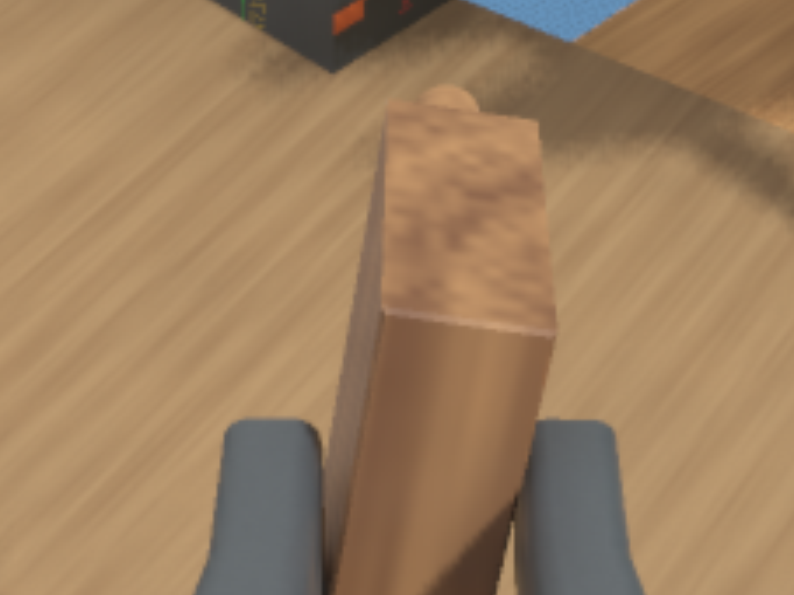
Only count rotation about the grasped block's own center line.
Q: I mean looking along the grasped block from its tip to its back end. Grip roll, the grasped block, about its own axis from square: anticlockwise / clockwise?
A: Anticlockwise
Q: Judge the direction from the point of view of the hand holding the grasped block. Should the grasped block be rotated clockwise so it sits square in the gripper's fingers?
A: No
